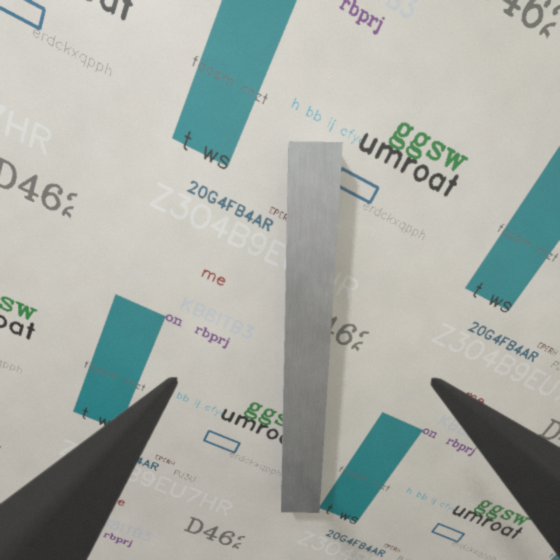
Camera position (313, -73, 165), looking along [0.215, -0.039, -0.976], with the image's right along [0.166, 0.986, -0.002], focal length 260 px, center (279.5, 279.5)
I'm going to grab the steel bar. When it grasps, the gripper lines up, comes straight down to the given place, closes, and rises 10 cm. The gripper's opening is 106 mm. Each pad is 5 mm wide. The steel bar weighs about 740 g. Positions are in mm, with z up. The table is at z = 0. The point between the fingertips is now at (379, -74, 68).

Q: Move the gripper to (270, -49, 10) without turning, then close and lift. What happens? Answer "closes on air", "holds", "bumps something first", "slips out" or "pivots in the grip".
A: closes on air

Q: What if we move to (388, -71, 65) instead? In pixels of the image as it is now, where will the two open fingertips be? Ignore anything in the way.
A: (192, 393) and (435, 394)

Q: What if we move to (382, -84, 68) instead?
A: (156, 390) and (406, 391)
